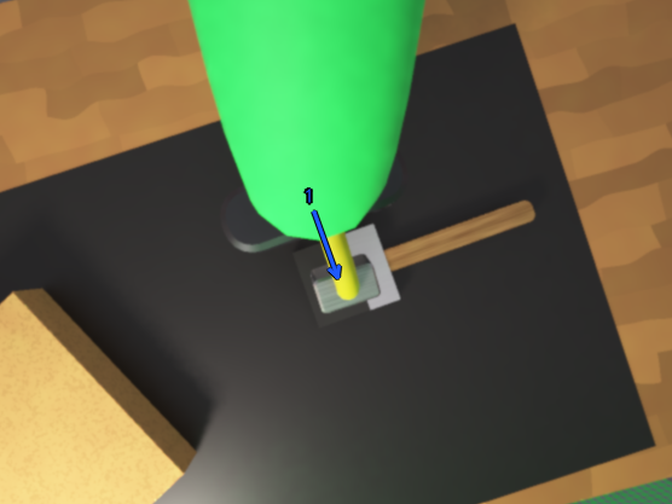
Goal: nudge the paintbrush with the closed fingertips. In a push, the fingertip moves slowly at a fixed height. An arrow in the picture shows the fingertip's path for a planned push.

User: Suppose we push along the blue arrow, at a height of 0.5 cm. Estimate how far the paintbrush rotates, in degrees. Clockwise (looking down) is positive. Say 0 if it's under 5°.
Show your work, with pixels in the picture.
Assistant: The push goes from [314, 212] to [337, 277].
In the picture, it goes mostly down.
The center of mass is at [386, 261].
The push's line passes left of the center of mass.
Pushing down, left of the center of mass, turns it counterclockwise.
Answer: -16
